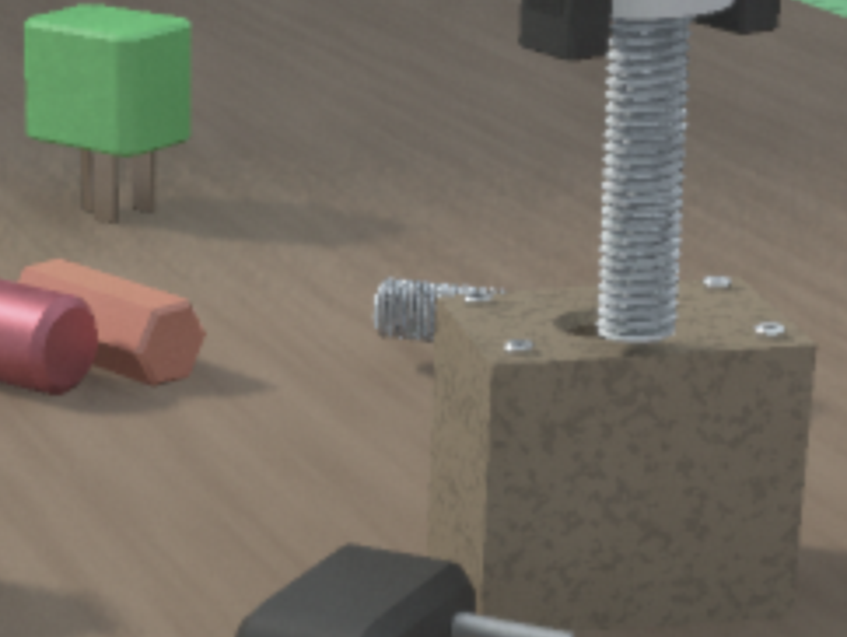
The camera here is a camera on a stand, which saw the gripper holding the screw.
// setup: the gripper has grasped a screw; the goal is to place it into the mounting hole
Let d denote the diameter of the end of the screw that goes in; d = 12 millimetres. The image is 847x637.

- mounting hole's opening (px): (606, 323)
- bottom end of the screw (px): (636, 332)
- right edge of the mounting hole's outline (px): (647, 324)
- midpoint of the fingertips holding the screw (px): (648, 38)
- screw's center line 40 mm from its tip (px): (648, 66)
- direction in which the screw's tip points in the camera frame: [0.07, 0.90, 0.43]
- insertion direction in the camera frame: [0.05, 0.90, 0.44]
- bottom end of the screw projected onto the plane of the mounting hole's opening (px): (635, 350)
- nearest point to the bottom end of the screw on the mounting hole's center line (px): (607, 305)

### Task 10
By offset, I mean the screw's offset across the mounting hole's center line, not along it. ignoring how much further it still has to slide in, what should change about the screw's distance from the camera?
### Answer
make it farther

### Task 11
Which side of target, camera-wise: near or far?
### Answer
Near.

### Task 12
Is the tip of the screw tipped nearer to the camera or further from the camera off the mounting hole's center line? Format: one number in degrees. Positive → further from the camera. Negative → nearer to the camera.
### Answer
0
